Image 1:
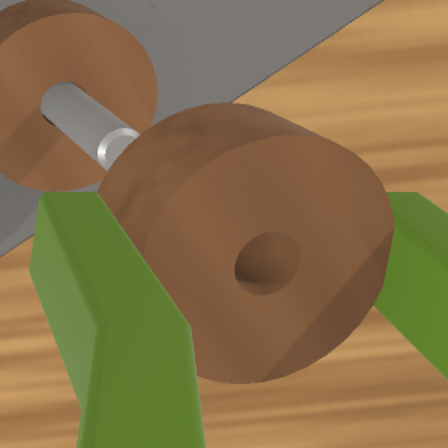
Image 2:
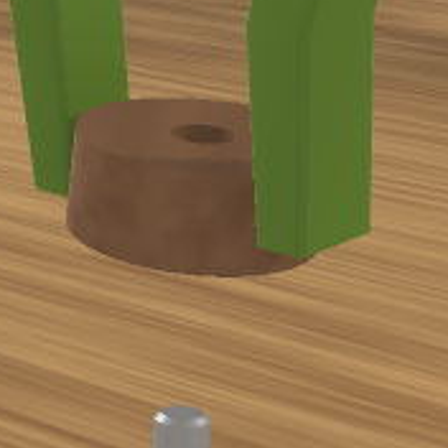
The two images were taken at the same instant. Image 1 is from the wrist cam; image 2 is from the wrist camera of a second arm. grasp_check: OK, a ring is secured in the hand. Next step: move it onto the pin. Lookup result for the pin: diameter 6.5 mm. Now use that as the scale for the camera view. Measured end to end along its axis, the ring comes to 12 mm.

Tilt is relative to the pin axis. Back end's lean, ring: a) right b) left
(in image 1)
a
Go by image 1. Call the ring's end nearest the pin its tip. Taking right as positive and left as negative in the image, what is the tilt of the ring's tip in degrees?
-6°
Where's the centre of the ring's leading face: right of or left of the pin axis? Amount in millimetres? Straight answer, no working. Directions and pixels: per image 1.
right, 0.6 mm
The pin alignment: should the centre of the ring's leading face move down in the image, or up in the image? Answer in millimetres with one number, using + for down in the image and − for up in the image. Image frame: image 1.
-0.6
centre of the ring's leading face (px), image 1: [203, 220]
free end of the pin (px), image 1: [123, 152]
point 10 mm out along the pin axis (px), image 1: [154, 177]
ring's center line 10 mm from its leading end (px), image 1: [254, 254]
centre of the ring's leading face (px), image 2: [190, 233]
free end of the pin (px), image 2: [182, 412]
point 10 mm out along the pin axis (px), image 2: [186, 334]
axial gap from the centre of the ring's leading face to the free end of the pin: 22.9 mm
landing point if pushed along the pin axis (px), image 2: [182, 414]
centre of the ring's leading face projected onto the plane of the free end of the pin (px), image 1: [127, 157]
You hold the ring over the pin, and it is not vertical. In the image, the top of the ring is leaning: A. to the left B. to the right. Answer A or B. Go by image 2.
B
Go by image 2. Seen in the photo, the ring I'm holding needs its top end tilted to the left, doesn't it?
Yes
